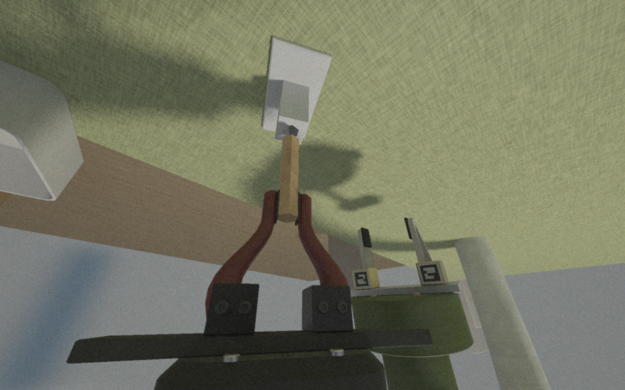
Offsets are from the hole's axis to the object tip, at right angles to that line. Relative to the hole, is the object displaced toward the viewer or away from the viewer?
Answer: Toward the viewer
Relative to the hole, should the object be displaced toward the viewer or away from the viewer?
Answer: Away from the viewer
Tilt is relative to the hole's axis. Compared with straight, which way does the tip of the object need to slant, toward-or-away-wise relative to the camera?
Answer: Toward the camera
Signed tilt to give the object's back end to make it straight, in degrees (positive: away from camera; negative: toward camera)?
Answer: +2°
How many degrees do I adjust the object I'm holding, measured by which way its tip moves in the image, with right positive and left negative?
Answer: 2°
